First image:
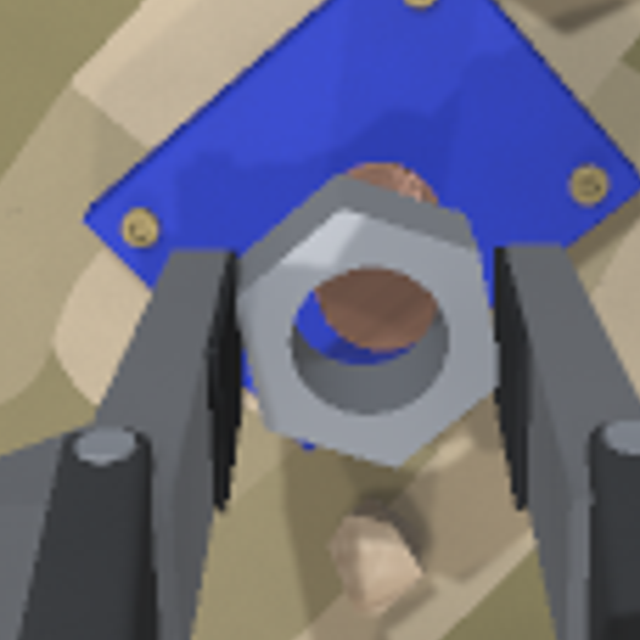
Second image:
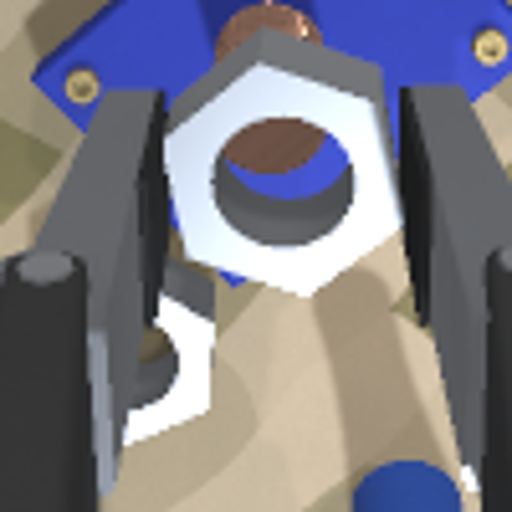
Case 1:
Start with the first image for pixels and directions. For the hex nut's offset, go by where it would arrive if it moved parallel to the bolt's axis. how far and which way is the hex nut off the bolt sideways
2.2 mm left
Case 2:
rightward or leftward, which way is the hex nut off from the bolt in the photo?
leftward
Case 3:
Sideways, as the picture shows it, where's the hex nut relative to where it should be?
Too far left
